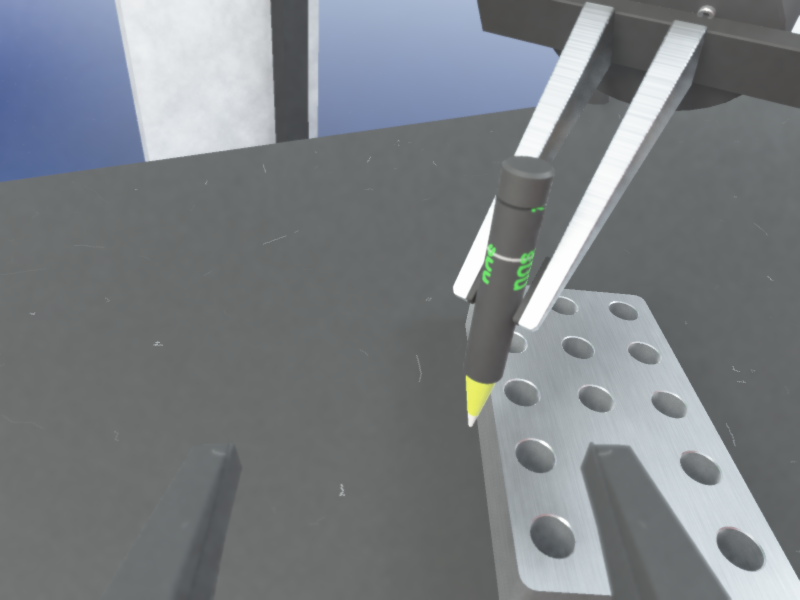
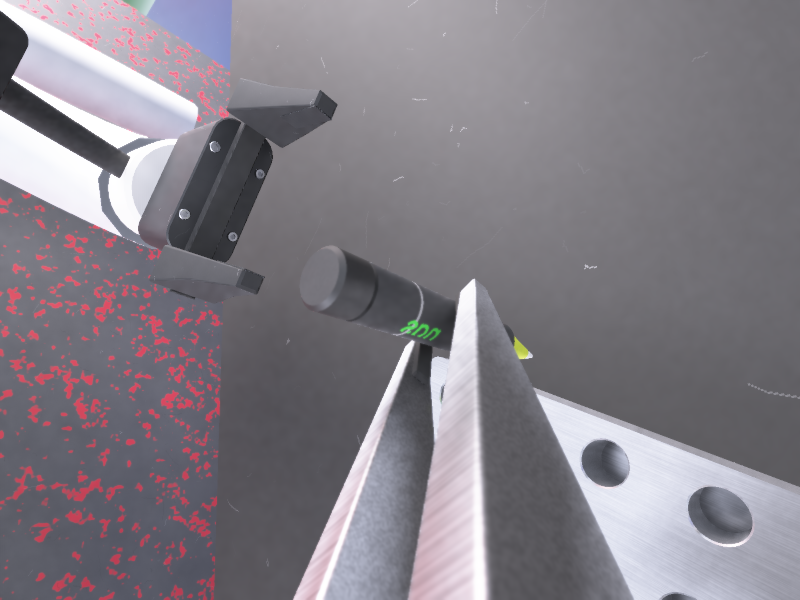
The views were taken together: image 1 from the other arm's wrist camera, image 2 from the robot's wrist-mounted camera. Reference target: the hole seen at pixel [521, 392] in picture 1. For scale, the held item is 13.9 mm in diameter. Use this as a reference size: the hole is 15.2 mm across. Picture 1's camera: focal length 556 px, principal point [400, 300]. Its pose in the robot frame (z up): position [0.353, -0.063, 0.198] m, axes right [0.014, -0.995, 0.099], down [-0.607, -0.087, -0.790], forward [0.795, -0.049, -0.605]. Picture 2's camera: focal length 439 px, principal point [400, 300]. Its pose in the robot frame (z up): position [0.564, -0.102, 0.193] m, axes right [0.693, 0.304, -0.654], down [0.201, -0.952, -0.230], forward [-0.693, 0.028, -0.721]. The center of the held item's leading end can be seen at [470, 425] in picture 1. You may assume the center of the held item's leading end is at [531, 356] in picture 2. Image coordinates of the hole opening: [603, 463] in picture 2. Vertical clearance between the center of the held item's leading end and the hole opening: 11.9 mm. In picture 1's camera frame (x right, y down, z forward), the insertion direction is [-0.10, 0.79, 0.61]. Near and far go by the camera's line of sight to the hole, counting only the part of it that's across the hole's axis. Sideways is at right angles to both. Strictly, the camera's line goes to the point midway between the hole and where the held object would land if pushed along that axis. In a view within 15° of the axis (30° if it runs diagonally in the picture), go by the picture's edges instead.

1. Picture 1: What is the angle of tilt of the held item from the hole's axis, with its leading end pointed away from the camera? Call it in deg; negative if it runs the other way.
-0.4
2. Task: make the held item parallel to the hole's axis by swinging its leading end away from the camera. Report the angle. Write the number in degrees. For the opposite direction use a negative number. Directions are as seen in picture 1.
0.4
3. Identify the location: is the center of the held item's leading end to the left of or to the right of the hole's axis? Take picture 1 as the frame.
Left
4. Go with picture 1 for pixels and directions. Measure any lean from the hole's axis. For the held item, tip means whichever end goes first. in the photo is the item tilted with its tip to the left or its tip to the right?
right
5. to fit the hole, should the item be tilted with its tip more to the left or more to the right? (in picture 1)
left
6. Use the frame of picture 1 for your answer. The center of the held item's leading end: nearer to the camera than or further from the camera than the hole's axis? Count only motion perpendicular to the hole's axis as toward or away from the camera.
Nearer
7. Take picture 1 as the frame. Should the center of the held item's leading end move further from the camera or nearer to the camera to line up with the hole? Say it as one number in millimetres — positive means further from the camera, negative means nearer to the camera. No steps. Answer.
37.8
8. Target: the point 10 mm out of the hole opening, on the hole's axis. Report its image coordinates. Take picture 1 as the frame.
[527, 375]
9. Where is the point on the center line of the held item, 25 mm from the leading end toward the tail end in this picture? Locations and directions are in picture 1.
[481, 376]
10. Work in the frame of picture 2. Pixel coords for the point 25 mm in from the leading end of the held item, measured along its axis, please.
[499, 344]
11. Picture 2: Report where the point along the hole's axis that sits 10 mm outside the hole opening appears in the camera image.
[593, 464]
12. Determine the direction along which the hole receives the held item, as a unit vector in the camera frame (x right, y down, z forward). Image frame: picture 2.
[0.65, 0.23, 0.72]
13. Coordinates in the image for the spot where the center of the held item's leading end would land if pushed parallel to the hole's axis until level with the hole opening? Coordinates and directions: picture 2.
[544, 360]
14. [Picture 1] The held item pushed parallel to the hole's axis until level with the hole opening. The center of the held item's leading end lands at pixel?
[465, 445]
